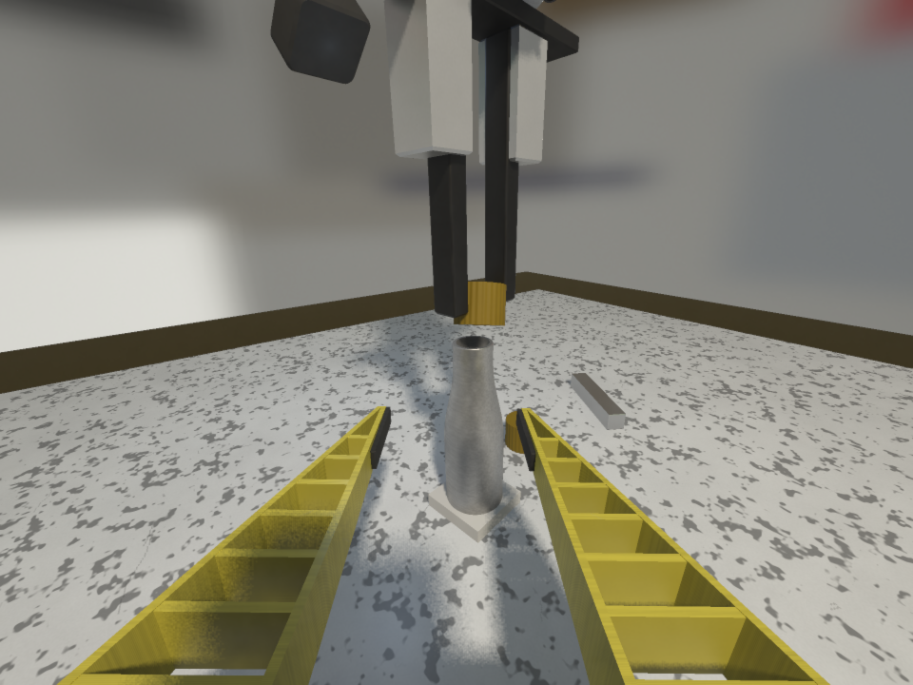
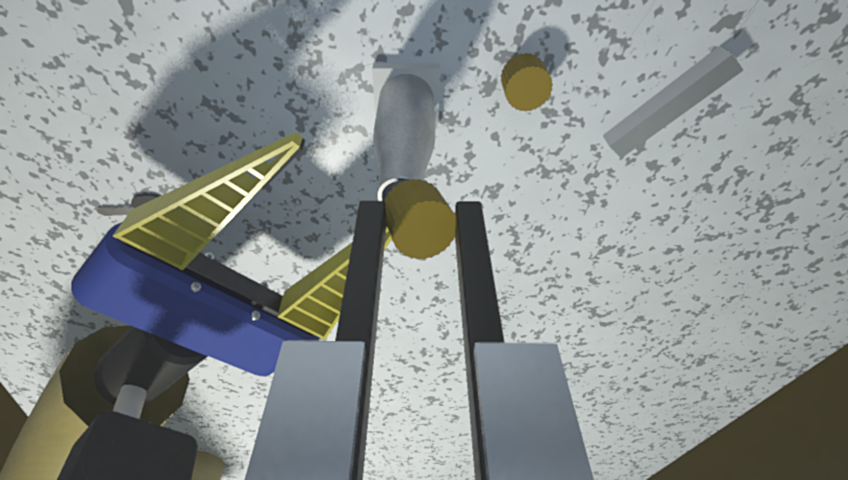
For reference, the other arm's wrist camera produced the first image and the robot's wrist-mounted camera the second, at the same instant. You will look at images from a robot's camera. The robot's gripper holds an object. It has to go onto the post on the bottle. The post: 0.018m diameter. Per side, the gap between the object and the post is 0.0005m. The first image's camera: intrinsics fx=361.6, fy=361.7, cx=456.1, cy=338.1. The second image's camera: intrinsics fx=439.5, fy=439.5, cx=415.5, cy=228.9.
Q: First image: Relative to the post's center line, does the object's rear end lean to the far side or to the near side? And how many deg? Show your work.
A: If it were straight, the object would be seen about 73° from end-on
It's seen about 91° from end-on
Its rear end leans 91 - 73 = 18° to the far side, so its leading end points to the near side
=> 18 deg to the far side
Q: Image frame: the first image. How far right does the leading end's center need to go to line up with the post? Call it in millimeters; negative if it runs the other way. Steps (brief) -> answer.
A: Leading end at (479, 325), post at (472, 342)
Gap along the axis ≈ 6.6 mm
Pushed straight on, it lands at (479, 339)
Its miss has a component of 6.5 px right
Scale that way ≈ 2.26 px/mm
Offset = 6.5 / 2.26 = 2.9 mm
=> -2.9
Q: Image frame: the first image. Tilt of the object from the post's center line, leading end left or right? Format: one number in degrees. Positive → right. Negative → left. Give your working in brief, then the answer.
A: Leading end at (479, 325)
10 mm back along its center line: (479, 302)
If it were straight, that would be at (478, 302)
The difference has a component of 0.9 px right
At about 2.3 px/mm, that's 0.9 / 2.3 = 0.4 mm
Its rear end leans asin(0.4 / 10) = 2° that way, so its leading end points left
=> -2
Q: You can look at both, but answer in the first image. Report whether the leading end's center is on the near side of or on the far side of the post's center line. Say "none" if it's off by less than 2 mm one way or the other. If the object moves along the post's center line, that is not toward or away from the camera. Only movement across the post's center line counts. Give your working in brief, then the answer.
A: The first image: leading end at (479, 325), post at (472, 342)
The second image: leading end at (412, 207), post at (400, 196)
Let g be the gap along the axis, d the offset away from the first image's camera, and s the offset to the right in the first image
s ≈ 2.9 mm
In the first image it looks 7.4 mm out along the axis: 0.94 g + 0.34 d = 7.4
In the second image it looks 3.5 mm out along the axis: 0.6 g - 0.57 d + 0.56 s = 3.5
Solving: g = 6.6 mm, d = 3.6 mm
=> far side
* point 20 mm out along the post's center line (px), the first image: (472, 297)
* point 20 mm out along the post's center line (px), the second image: (398, 231)
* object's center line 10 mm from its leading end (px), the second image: (419, 220)
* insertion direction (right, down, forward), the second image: [0.01, -0.66, 0.75]
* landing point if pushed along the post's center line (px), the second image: (412, 196)
